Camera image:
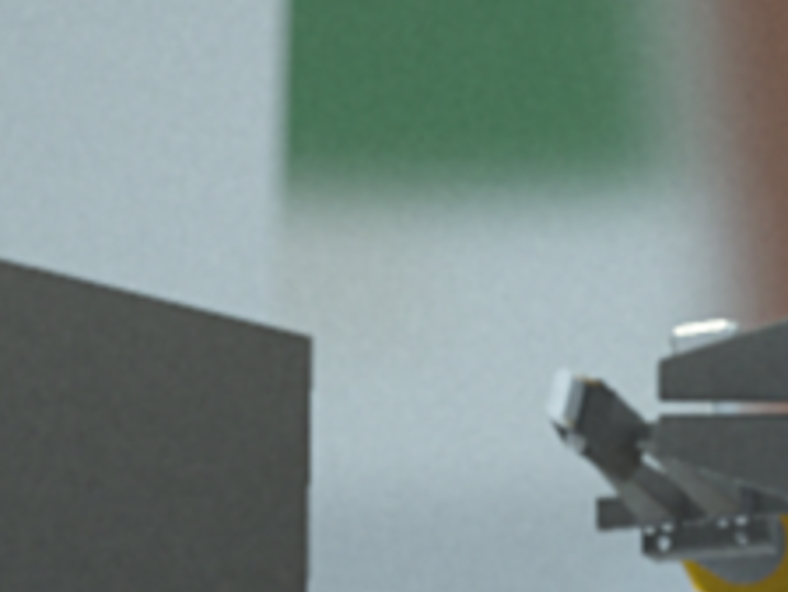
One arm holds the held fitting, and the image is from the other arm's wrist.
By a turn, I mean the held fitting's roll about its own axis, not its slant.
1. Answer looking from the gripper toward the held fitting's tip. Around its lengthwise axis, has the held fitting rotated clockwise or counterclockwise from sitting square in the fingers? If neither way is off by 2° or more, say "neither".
Counterclockwise
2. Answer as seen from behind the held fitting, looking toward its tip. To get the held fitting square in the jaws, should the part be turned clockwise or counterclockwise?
Clockwise
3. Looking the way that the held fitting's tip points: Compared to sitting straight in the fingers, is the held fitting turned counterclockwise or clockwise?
Counterclockwise
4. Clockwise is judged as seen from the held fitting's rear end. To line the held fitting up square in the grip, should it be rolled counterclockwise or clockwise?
Clockwise
